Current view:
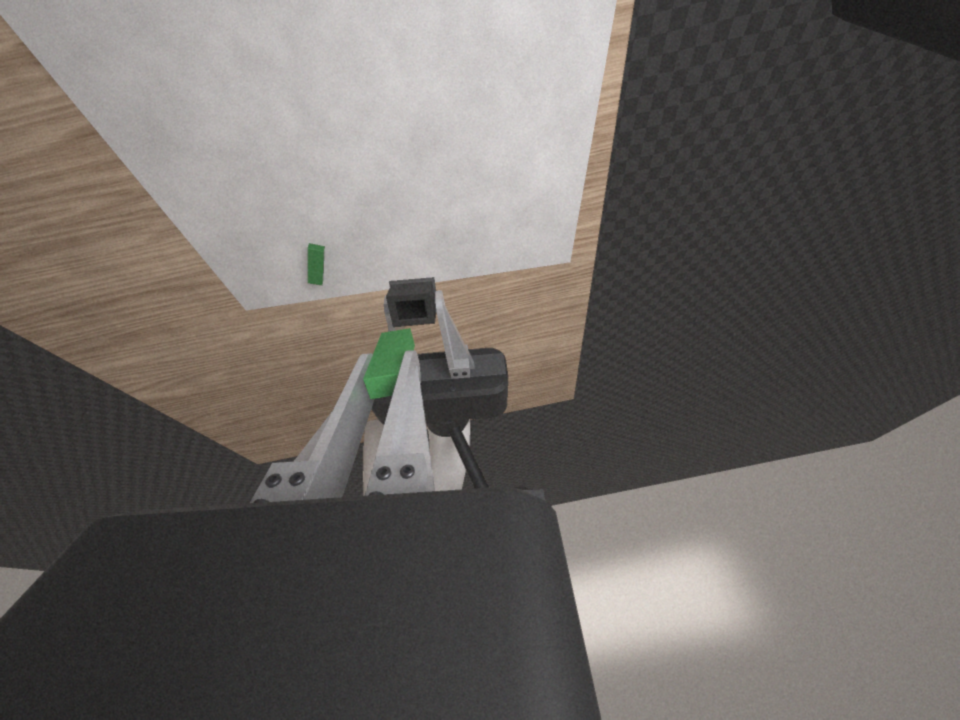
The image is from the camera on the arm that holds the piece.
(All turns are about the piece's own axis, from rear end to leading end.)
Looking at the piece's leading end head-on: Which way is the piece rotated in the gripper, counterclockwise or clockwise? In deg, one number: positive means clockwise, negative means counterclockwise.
4
